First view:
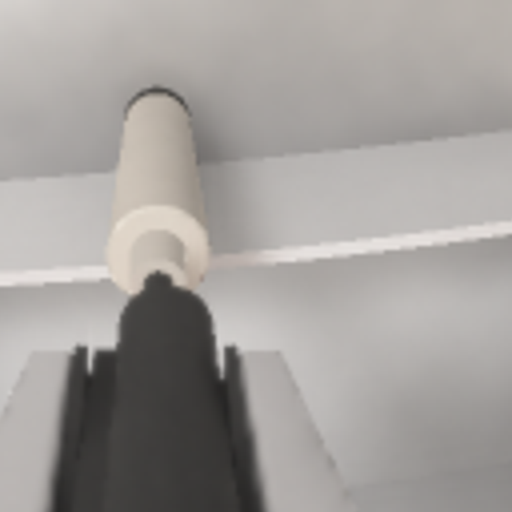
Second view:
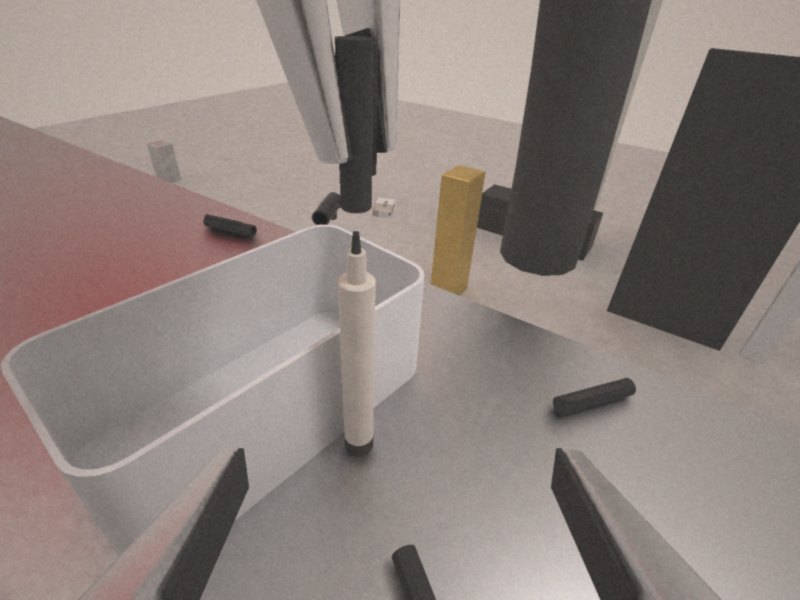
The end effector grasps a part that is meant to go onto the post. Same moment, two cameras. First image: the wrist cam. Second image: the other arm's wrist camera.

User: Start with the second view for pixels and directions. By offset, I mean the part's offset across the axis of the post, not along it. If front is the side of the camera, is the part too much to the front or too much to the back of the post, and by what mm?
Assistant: Too much to the front, 1.6 mm.

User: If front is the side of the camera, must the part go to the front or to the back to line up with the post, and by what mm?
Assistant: To the back, 1.6 mm.
